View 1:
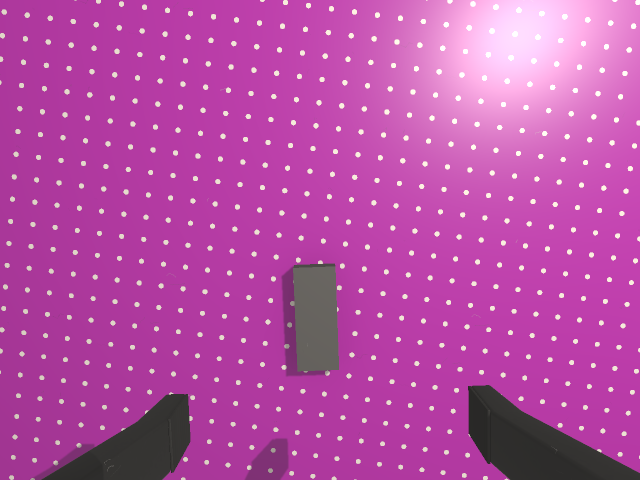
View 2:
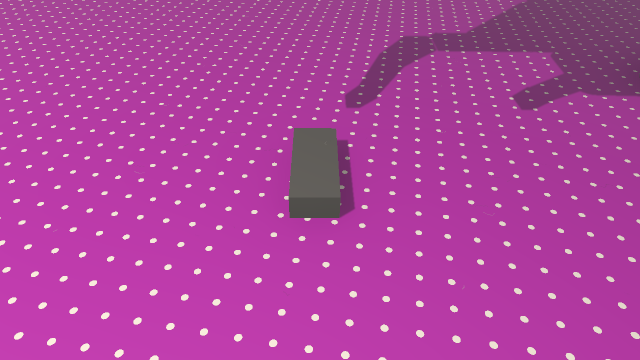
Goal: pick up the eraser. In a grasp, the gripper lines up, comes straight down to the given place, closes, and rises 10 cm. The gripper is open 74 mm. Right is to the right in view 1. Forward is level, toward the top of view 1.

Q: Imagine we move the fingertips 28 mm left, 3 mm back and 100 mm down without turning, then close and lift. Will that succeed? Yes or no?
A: Yes
